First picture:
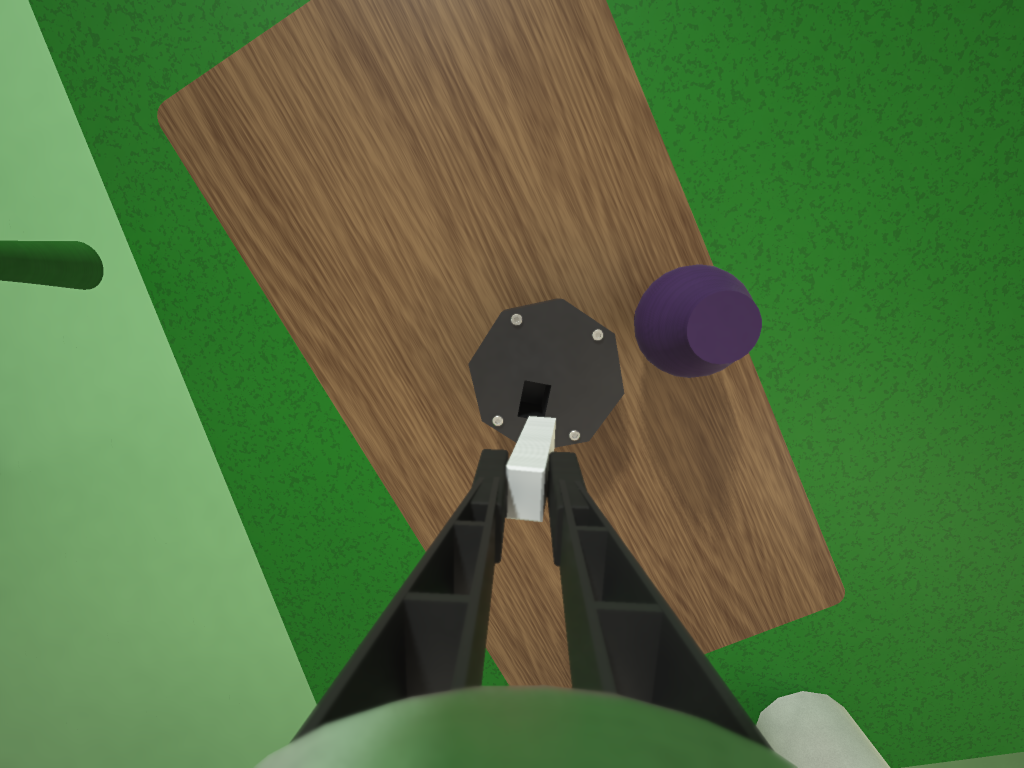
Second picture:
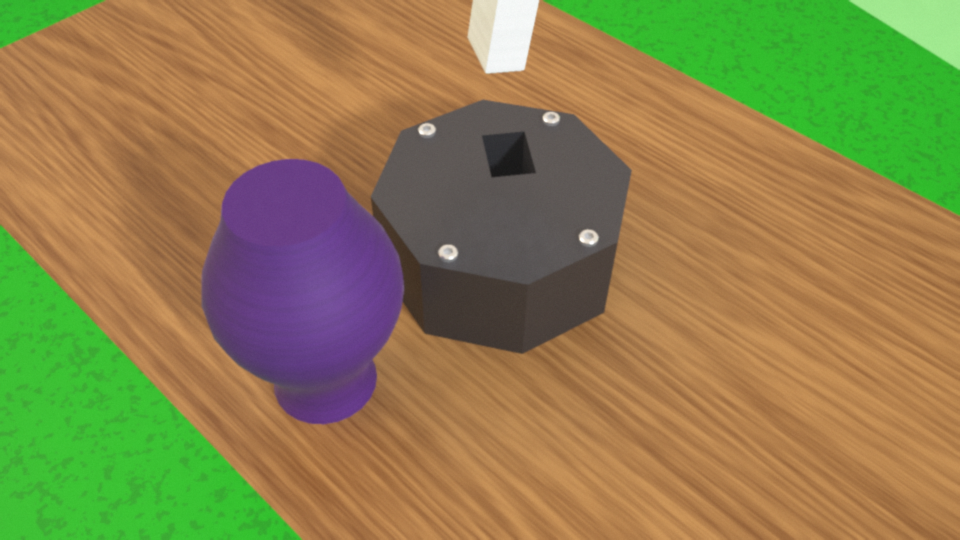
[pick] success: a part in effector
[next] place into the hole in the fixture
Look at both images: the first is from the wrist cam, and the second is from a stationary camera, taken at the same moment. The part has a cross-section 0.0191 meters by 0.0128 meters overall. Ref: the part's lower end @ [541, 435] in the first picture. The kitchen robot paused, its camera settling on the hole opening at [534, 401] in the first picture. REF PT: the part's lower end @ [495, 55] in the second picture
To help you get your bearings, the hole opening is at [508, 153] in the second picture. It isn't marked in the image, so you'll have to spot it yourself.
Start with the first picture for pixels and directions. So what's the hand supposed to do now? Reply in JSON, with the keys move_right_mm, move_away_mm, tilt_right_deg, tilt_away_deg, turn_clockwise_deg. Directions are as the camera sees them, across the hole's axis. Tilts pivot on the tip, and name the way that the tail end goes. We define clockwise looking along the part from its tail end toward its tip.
{"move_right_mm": -2.3, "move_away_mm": -7.8, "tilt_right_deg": 7, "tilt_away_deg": 2, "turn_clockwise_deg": 9}
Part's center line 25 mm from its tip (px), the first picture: [536, 453]
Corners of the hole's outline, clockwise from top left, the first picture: [524, 380], [551, 385], [543, 421], [517, 416]
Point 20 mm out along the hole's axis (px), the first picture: [534, 411]
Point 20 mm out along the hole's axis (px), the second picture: [510, 108]
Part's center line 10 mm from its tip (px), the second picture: [499, 28]
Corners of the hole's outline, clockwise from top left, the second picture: [481, 135], [524, 131], [536, 173], [491, 177]
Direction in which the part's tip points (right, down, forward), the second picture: [-0.13, 0.65, 0.75]
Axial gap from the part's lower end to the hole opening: 37 mm
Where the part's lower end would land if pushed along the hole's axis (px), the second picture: [492, 141]
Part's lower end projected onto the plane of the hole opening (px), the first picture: [539, 413]
